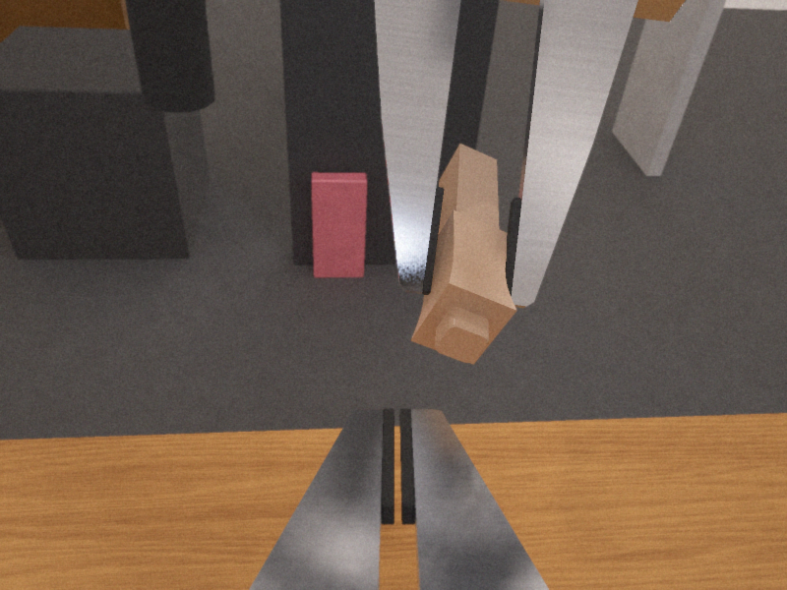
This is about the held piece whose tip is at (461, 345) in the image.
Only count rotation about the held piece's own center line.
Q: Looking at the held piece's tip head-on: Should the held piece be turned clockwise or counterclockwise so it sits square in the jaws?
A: counterclockwise
